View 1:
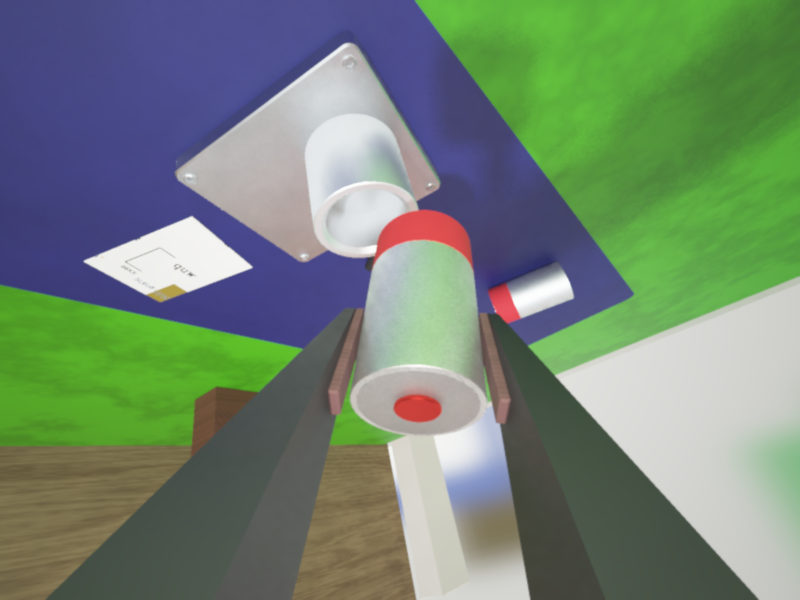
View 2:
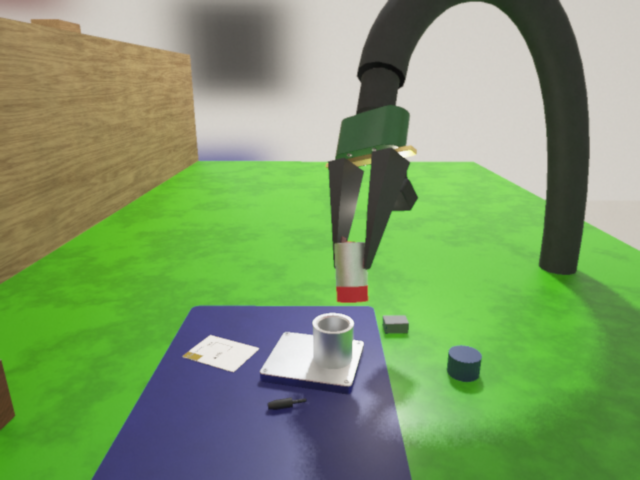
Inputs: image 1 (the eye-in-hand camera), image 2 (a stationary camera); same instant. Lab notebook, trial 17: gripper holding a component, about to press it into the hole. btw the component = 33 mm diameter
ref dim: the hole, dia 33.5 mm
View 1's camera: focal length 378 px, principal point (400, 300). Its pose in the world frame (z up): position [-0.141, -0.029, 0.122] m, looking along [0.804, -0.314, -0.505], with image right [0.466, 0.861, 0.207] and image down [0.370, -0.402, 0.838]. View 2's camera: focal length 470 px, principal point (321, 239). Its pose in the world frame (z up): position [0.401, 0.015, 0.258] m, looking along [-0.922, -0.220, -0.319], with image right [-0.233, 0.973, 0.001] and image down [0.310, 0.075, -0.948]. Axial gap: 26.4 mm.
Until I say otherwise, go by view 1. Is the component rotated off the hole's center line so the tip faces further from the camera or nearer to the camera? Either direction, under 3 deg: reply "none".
further
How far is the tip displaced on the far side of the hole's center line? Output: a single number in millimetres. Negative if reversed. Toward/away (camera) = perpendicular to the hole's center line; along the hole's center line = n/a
-8.8
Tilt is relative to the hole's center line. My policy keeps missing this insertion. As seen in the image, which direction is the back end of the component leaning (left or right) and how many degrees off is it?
Left, 13.0 degrees
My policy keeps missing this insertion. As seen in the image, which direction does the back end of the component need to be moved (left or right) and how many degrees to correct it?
Right, 13.0 degrees
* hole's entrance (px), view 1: (367, 224)
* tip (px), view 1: (423, 250)
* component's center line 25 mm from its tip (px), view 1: (421, 300)
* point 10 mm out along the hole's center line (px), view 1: (371, 243)
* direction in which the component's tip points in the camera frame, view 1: [0.07, -0.71, 0.70]
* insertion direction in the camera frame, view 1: [-0.21, -0.84, 0.51]
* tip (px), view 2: (352, 301)
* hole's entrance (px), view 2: (333, 323)
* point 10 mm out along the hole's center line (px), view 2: (333, 314)
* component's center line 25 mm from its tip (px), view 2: (351, 277)
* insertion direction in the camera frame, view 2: [0.00, 0.95, 0.32]
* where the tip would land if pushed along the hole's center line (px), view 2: (352, 324)
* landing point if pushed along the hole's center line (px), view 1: (407, 197)
